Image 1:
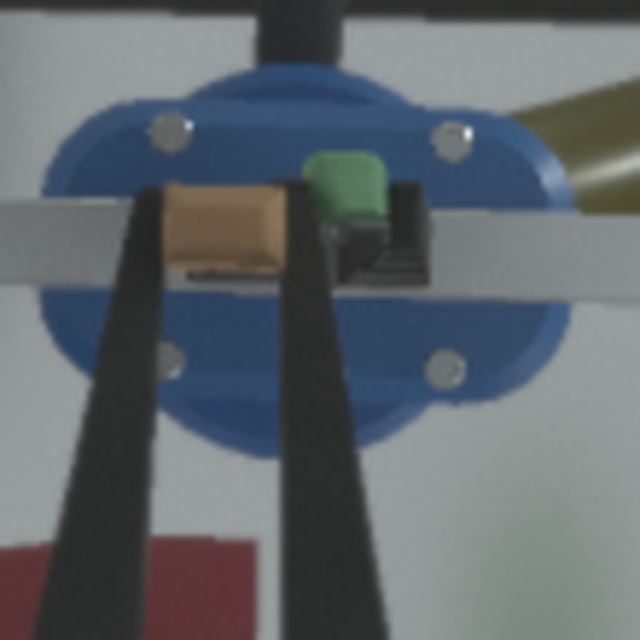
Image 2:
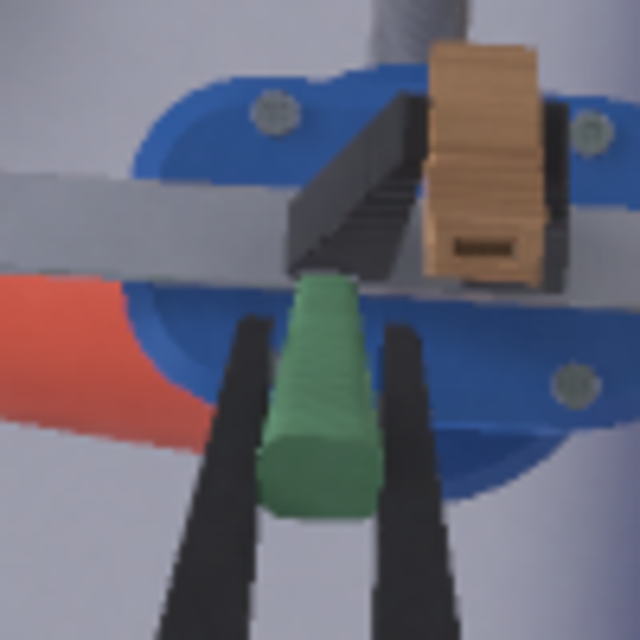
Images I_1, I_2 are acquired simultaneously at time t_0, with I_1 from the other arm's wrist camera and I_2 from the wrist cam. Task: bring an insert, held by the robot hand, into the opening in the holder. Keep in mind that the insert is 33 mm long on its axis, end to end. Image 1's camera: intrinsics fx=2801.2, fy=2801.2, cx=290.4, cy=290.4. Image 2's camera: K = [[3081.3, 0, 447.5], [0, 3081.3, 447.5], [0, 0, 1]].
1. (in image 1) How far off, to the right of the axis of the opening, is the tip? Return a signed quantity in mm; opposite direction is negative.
+10.4

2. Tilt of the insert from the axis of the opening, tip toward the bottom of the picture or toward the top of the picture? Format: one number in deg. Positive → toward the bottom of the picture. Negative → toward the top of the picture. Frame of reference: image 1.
+10

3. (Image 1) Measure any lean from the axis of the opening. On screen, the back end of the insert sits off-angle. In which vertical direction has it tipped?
Up

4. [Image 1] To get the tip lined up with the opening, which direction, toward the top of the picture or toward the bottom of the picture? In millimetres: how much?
0.1 mm up
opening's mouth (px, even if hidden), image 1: (224, 236)
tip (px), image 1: (365, 238)
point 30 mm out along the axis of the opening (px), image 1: (224, 245)
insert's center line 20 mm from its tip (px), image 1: (351, 202)
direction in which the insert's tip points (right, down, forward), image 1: [0.03, 0.16, -0.99]
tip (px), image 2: (327, 259)
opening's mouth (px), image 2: (485, 251)
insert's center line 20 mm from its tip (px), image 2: (323, 384)
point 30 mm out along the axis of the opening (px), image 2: (490, 518)
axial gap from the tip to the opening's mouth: 2.7 mm
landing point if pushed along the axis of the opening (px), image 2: (328, 239)
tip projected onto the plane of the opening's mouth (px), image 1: (367, 237)
